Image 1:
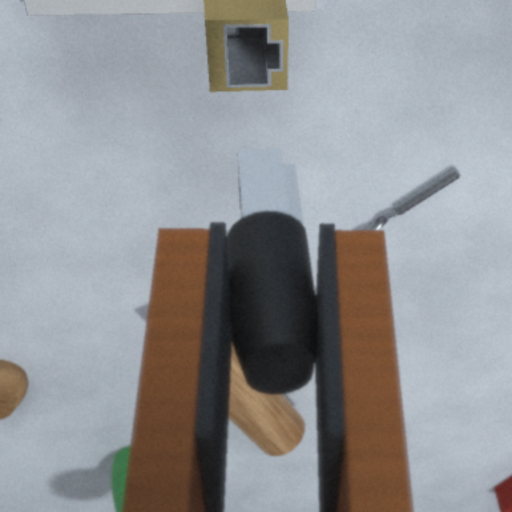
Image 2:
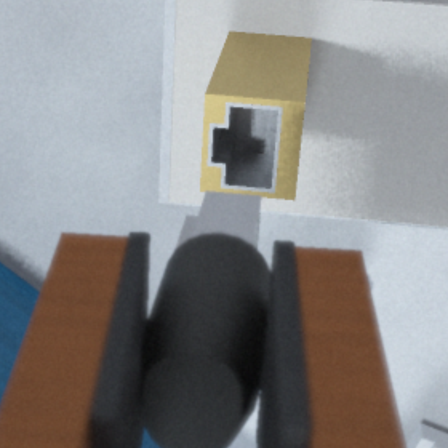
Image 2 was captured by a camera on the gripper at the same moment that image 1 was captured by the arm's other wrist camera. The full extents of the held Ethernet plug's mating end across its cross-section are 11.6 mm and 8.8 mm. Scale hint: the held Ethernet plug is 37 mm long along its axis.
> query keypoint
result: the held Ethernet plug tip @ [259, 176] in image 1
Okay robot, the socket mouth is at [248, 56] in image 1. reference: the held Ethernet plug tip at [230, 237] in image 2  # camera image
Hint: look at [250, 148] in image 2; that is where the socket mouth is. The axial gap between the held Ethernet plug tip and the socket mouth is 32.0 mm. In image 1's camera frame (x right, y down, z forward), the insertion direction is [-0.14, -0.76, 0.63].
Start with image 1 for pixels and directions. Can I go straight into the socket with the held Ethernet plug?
Yes. It's lined up and straight, so push it straight in.
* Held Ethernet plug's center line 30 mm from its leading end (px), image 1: [274, 325]
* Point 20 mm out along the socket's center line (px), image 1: [254, 127]
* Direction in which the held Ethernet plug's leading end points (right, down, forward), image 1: [-0.14, -0.76, 0.63]
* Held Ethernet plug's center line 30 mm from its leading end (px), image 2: [201, 364]
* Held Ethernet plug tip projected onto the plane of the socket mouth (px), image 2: [250, 148]
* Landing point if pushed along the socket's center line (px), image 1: [248, 56]
